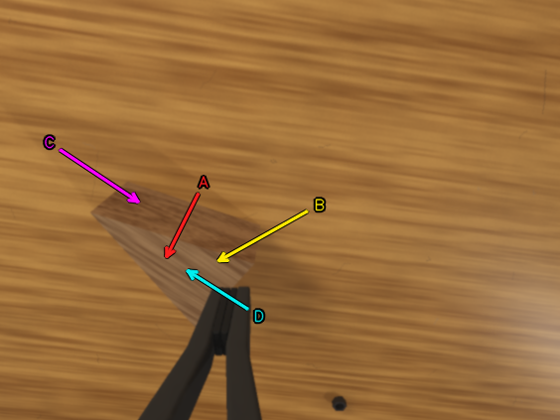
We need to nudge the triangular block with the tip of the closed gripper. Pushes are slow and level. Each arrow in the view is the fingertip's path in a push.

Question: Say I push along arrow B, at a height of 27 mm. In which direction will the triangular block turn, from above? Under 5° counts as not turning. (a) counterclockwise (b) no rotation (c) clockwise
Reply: c
